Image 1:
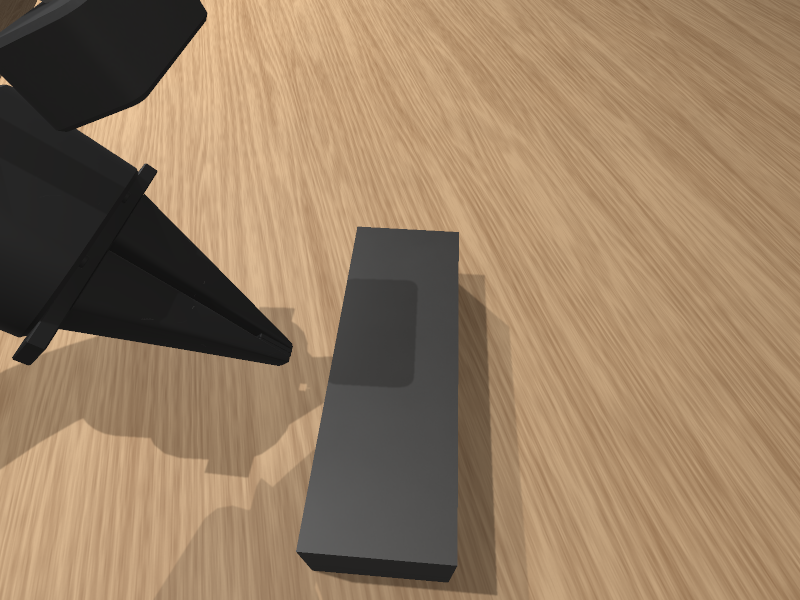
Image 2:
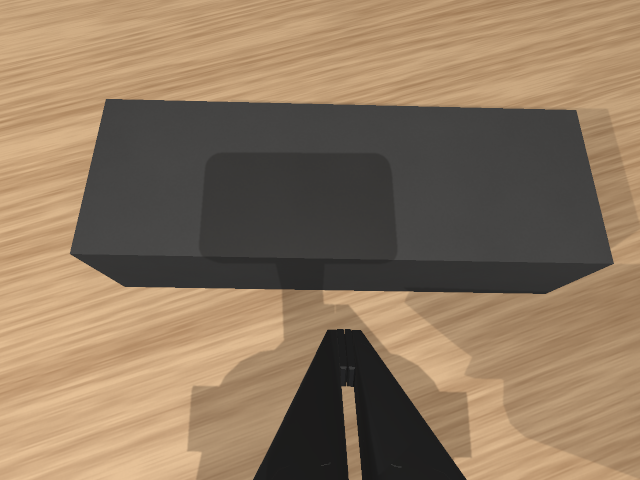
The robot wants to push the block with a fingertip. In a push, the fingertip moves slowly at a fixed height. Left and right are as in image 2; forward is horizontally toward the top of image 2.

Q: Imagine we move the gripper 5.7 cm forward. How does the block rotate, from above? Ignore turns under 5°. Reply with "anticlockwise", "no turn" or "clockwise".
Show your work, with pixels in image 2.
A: The push goes from (343, 337) to (340, 178).
In image 2, it goes mostly up.
The center of mass is at (339, 202). Projected to the push's height, it's at (342, 185).
The push's line passes through the center of mass.
Pushing up, through the center of mass, slides it with almost no turn.
Answer: no turn

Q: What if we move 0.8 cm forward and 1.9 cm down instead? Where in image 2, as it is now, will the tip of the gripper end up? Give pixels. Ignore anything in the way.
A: (339, 321)

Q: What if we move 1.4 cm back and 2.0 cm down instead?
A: (340, 384)

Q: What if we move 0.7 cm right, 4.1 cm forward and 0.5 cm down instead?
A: (358, 226)

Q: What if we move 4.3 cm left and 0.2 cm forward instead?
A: (207, 331)

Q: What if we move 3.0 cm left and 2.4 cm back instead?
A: (243, 418)
